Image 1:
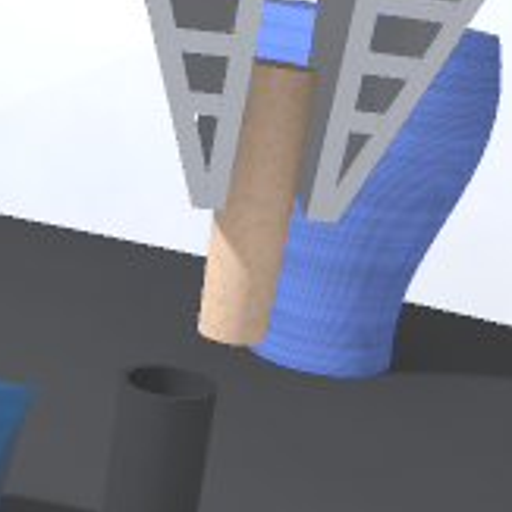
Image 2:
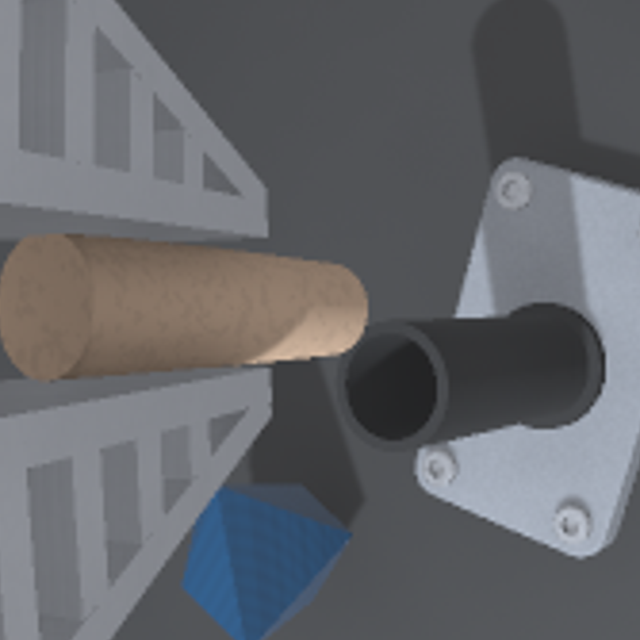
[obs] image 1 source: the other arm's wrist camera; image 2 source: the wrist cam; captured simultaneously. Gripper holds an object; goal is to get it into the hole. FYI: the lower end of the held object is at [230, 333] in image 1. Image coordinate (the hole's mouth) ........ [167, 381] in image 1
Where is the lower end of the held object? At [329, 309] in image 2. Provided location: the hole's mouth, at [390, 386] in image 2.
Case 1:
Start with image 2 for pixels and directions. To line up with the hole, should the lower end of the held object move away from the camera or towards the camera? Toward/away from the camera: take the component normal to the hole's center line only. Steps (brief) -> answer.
Image 2: tip at [329, 309], hole at [390, 386]
Image 1: tip at [230, 333], hole at [167, 381]
Let g be the gap along the axis, d the offset away from image 2's camera, and s the offset downward in image 2
s ≈ -9.9 mm
In image 2 it looks 5.9 mm out along the axis: 0.53 g + 0.84 d + 0.06 s = 5.9
In image 1 it looks 9.1 mm out along the axis: 0.94 g + 0.33 d - 0.08 s = 9.1
Solving: g = 7.9 mm, d = 2.8 mm
Answer: Towards
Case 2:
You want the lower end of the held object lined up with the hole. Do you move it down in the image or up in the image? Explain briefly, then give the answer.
Tip at [329, 309], hole at [390, 386]
Gap along the axis ≈ 7.9 mm
Pushed straight in, it lands at [366, 308]
Its miss has a component of 80.0 px up in the image
Scale that way ≈ 8.09 px/mm
Offset = 80.0 / 8.09 = 9.9 mm
Answer: Down
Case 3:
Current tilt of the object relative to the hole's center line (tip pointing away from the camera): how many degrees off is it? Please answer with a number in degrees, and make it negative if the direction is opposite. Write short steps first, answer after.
If it were straight, the object would be seen about 35° from end-on
It's seen about 34° from end-on
Its rear end leans 35 - 34 = 1° towards the camera, so its tip points away from the camera
Answer: +1
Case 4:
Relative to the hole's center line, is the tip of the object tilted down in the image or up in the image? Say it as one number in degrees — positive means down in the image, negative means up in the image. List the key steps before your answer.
Tip at [329, 309]
30 mm back along its center line: [154, 306]
If it were straight, that would be at [151, 313]
The difference has a component of 6.3 px up in the image
At about 10.35 px/mm, that's 6.3 / 10.35 = 0.6 mm
Its rear end leans asin(0.6 / 30) = 1° that way, so its tip points down in the image
Answer: +1
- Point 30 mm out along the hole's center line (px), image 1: [192, 199]
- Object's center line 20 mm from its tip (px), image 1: [251, 214]
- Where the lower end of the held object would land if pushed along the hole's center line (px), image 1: [223, 379]
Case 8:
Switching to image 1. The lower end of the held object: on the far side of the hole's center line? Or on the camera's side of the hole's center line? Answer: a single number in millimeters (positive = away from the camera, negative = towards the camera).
+5.0
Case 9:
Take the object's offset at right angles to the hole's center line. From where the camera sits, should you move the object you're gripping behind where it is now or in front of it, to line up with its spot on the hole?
In front
